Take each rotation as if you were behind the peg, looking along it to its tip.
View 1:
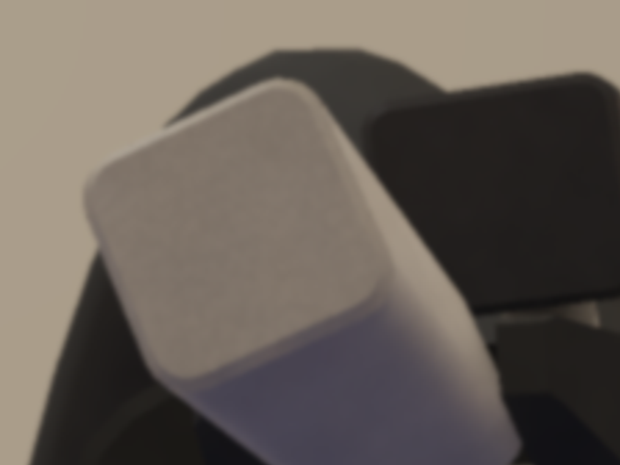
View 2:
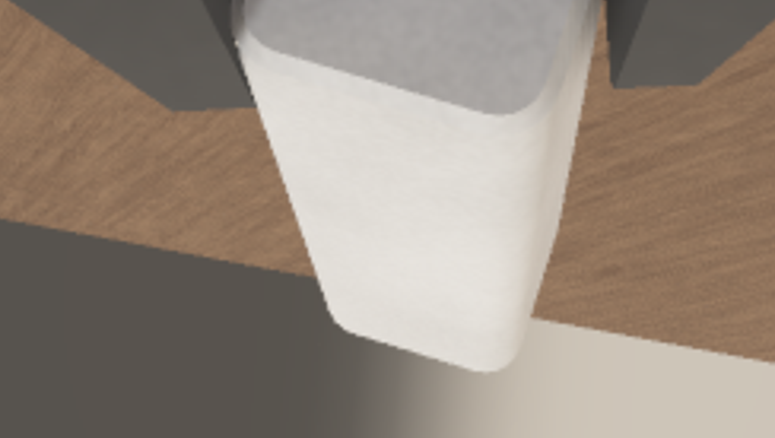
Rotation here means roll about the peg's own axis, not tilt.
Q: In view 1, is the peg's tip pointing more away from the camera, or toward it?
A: toward
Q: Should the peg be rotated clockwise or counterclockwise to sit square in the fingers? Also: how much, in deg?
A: counterclockwise, 21°
